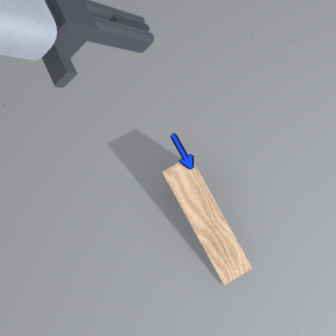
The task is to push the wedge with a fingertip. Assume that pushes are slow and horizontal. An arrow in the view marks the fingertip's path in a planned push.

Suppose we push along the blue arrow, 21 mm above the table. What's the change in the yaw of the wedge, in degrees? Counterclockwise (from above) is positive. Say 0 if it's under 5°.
0
